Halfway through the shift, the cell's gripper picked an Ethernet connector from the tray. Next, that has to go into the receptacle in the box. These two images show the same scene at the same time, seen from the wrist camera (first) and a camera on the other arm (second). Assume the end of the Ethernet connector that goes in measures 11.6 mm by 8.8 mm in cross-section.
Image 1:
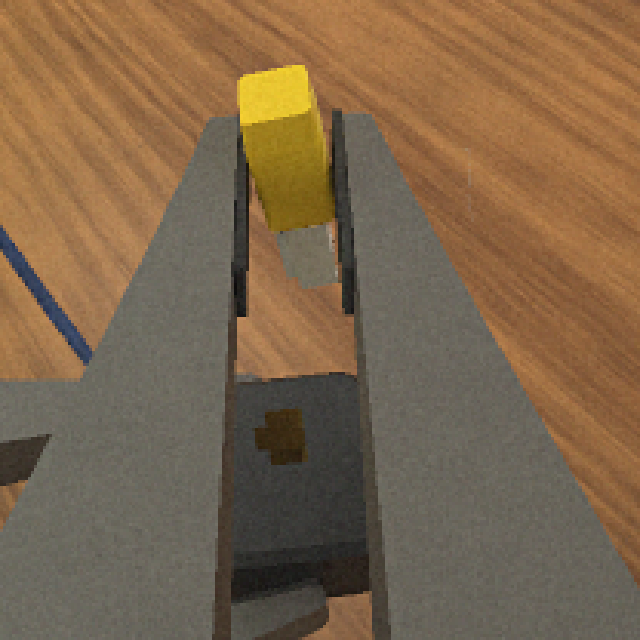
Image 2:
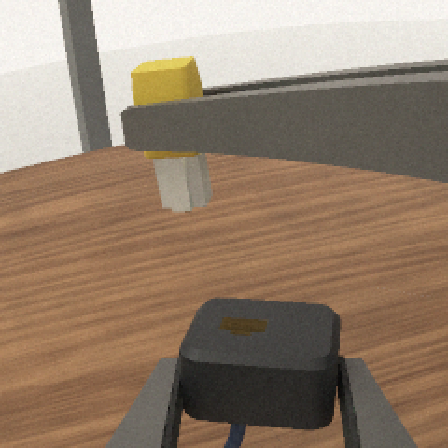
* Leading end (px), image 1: [318, 263]
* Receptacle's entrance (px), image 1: [285, 436]
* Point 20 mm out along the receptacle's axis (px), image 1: [284, 375]
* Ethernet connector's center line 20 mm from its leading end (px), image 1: [295, 177]
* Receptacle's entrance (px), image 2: [243, 324]
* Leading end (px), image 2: [187, 202]
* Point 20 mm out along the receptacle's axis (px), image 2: [243, 253]
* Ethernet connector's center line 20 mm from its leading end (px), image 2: [174, 130]
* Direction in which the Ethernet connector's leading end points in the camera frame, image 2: [0.11, 0.76, 0.64]
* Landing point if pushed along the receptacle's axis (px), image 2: [192, 307]
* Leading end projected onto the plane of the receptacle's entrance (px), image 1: [316, 364]

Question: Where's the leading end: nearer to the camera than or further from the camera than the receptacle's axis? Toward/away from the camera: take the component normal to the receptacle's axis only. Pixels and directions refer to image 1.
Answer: Further

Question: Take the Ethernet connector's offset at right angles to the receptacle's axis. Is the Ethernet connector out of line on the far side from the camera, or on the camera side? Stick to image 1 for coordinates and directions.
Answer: On the far side from the camera, 16.5 mm.

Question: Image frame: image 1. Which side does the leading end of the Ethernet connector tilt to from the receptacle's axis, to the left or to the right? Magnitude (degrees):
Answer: 11° right

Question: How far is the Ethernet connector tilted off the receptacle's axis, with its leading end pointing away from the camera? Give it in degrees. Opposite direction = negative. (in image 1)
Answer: -4

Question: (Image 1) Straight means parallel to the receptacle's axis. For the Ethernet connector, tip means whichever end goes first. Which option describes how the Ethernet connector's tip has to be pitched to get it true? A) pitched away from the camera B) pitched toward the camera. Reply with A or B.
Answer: A

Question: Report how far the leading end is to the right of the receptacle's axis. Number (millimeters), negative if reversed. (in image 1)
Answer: 5.9

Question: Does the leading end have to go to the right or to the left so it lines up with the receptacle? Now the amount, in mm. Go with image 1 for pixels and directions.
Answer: 5.9 mm left
